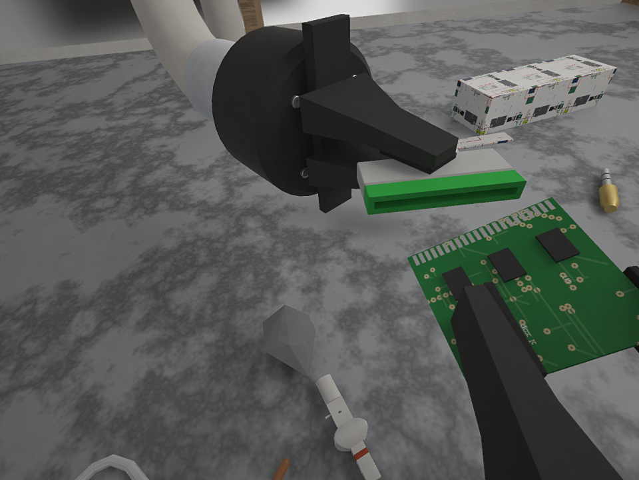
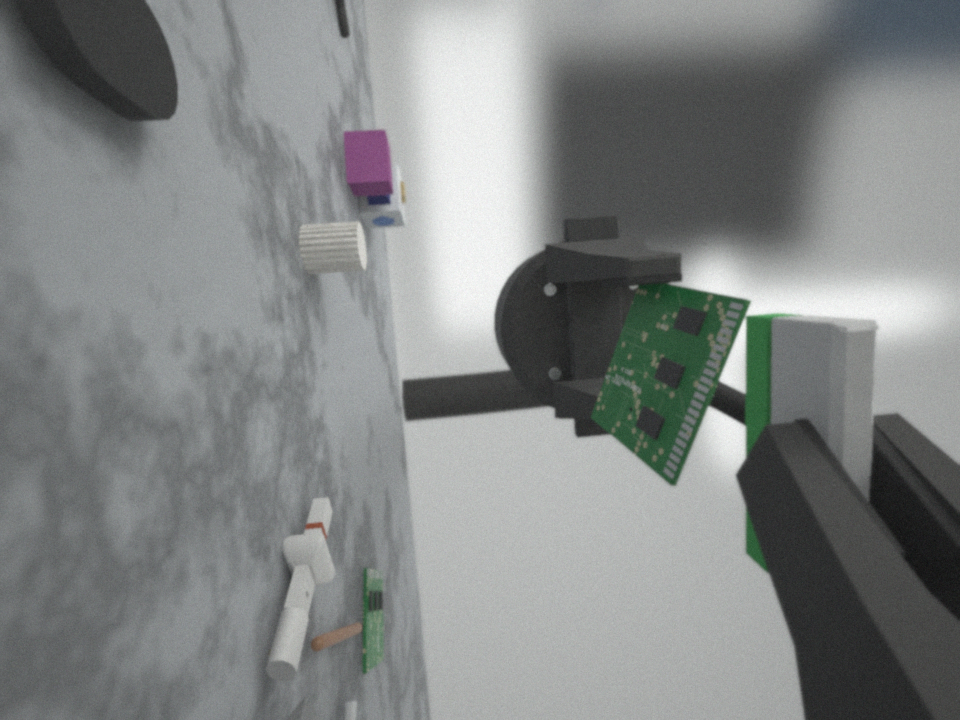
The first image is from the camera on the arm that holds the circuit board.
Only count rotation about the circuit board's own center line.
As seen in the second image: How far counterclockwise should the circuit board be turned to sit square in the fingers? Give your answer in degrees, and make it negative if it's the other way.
20
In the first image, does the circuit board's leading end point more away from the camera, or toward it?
Away
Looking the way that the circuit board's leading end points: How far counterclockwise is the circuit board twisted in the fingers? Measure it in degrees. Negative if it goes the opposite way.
20
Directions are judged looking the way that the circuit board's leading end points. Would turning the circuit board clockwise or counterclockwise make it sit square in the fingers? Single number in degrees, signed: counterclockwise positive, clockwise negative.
-20
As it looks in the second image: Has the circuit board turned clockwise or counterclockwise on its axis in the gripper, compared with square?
Clockwise
